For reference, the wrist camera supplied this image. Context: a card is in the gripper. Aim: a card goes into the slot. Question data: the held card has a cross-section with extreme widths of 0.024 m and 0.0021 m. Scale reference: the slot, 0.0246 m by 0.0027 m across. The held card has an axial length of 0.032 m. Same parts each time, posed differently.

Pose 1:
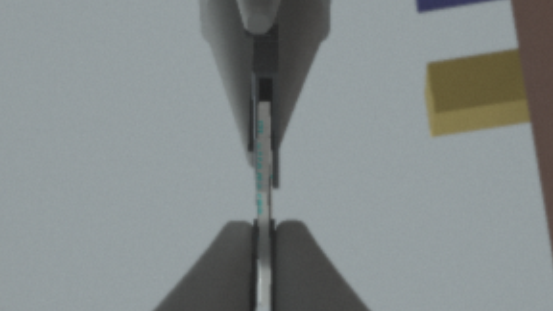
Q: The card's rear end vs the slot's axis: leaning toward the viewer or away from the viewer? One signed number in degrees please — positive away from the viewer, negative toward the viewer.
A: 0.0

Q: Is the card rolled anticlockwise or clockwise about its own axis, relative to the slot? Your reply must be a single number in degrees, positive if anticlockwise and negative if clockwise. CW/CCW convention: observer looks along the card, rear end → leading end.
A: 0.7
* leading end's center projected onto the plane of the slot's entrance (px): (266, 143)
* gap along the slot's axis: 5 mm

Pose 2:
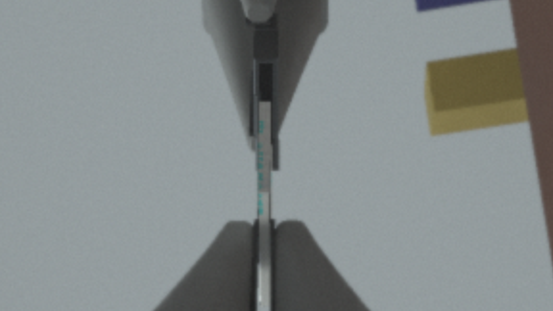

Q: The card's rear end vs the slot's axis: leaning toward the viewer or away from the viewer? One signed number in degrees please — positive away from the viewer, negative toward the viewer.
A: 0.0

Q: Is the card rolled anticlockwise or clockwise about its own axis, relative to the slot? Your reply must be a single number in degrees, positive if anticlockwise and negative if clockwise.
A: 0.0
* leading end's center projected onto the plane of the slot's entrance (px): (266, 116)
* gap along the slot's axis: 16 mm

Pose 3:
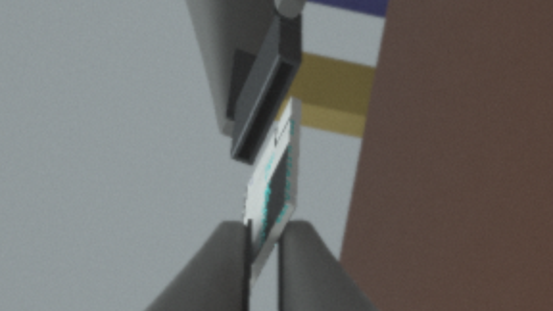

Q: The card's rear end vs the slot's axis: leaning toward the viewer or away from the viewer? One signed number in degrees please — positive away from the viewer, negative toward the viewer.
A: 3.2

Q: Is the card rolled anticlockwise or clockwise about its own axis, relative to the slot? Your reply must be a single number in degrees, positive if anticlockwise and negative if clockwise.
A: 0.2
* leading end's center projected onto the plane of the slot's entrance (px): (274, 114)
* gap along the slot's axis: 12 mm

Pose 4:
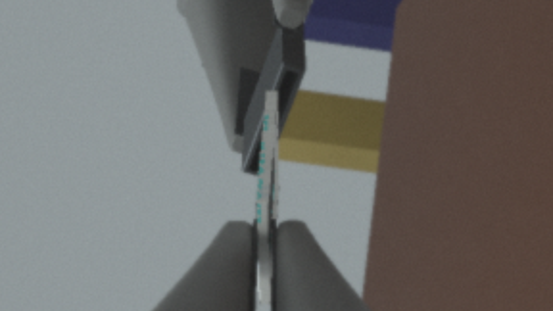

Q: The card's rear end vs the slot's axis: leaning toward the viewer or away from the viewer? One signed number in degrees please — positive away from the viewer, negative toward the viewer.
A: 7.5

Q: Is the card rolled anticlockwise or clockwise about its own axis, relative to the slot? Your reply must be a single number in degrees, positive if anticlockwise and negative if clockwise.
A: 19.1
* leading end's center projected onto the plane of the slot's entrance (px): (273, 114)
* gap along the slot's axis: 11 mm
